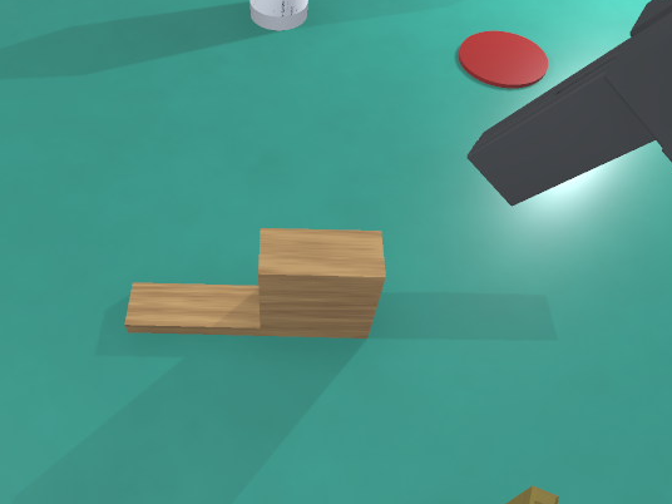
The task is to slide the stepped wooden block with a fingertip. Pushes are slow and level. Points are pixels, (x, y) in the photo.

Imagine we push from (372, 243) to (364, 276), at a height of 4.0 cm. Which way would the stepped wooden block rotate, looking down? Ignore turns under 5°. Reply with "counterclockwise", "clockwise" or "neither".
clockwise

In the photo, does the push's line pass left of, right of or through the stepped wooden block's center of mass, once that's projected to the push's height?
Right of it

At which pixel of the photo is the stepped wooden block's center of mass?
(297, 290)

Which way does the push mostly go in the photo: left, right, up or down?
down
